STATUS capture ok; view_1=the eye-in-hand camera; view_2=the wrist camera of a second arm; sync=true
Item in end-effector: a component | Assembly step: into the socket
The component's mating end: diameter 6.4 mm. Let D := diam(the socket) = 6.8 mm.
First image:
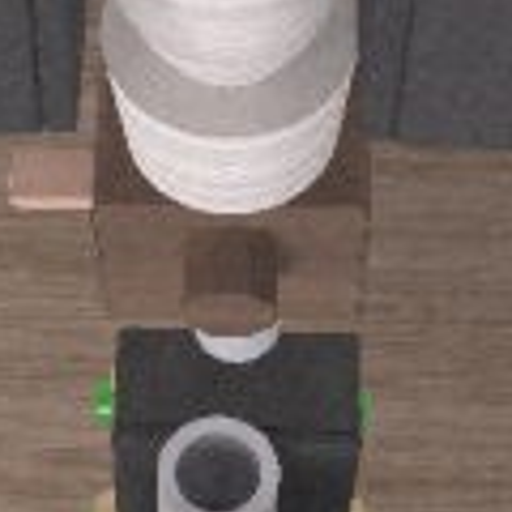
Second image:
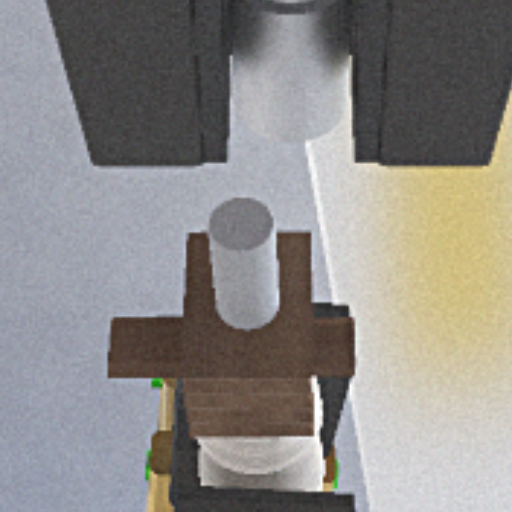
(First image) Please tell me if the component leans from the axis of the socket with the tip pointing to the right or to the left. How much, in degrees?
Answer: 2° right
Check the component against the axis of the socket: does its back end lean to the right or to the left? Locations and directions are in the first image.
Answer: Left
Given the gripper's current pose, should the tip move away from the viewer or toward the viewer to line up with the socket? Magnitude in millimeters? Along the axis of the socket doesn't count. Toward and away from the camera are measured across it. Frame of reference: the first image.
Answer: 4.7 mm toward
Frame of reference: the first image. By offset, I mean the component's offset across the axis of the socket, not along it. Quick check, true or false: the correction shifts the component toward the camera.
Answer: True
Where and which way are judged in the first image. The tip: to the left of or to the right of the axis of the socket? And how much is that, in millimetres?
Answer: 1.0 mm right
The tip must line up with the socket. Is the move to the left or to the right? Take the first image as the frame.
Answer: Left
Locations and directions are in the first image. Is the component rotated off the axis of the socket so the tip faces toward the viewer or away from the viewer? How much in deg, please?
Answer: 1° away
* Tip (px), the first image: (237, 324)
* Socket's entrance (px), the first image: (218, 472)
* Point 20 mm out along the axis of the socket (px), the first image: (222, 361)
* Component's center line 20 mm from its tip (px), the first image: (233, 190)
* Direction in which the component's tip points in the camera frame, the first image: [0.02, 0.53, 0.85]
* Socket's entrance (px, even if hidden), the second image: (290, 99)
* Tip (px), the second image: (241, 223)
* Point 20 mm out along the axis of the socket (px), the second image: (290, 234)
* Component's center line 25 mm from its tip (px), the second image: (252, 353)
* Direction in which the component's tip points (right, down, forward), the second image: [-0.02, -0.61, -0.79]
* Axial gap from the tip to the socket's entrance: 16.8 mm
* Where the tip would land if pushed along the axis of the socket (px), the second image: (236, 108)
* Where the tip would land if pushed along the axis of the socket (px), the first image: (232, 418)
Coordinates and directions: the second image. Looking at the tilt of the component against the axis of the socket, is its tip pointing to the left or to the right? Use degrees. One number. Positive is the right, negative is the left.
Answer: -1
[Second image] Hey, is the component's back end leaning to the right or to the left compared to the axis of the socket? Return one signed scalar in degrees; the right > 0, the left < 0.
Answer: 1
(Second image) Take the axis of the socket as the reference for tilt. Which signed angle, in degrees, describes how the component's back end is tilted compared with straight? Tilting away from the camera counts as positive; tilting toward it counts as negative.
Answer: +2°
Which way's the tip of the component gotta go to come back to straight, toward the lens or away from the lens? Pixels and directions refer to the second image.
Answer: Away
